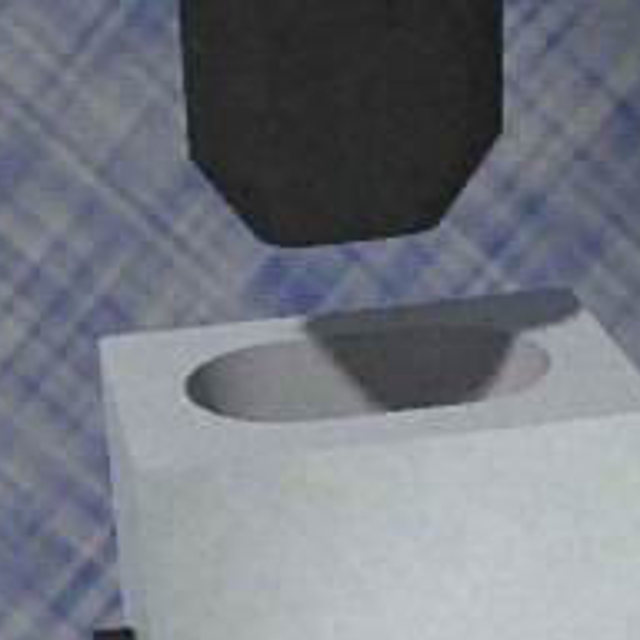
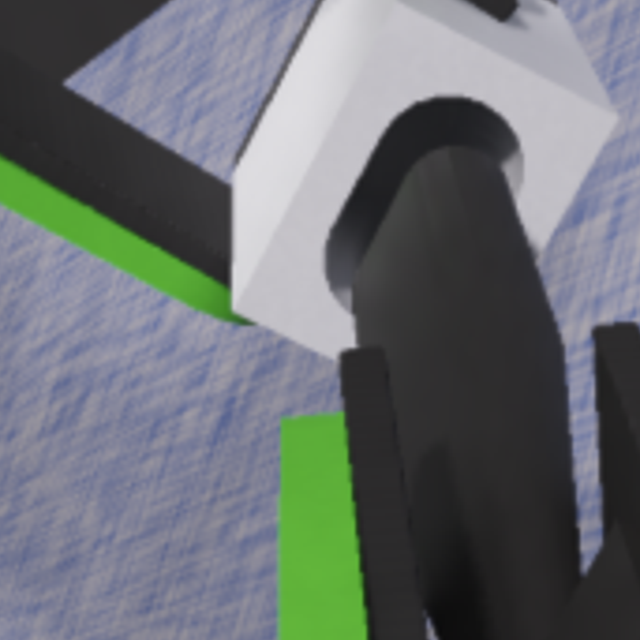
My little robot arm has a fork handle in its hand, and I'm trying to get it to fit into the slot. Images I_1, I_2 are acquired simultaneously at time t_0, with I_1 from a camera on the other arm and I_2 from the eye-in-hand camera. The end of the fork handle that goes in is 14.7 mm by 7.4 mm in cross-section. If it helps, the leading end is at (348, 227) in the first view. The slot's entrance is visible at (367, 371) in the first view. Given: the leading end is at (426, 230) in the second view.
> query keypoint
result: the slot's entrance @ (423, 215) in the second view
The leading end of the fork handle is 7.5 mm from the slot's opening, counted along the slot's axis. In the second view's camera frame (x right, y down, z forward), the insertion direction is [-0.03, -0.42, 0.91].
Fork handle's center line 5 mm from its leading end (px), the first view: (344, 119)
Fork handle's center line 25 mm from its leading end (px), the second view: (454, 353)
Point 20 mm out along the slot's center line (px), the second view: (443, 304)
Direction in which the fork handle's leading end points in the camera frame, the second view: [-0.03, -0.42, 0.91]
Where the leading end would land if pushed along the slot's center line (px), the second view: (419, 199)
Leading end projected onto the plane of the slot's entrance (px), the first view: (353, 379)

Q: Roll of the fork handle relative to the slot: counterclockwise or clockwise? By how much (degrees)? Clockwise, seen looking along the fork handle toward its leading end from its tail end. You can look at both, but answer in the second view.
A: 1° counterclockwise

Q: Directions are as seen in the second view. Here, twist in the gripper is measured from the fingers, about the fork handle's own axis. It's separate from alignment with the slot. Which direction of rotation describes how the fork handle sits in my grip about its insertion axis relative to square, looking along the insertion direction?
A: Clockwise

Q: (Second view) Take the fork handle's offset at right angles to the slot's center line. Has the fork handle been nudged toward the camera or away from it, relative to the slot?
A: Toward it

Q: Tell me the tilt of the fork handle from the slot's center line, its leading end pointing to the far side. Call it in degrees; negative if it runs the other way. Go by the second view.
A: 0

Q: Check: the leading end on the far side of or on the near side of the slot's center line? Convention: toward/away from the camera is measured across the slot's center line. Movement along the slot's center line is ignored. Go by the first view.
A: Near side

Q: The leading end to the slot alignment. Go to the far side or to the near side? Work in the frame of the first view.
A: Far side

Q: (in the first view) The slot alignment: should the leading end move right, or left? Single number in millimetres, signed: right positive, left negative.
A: 0.7
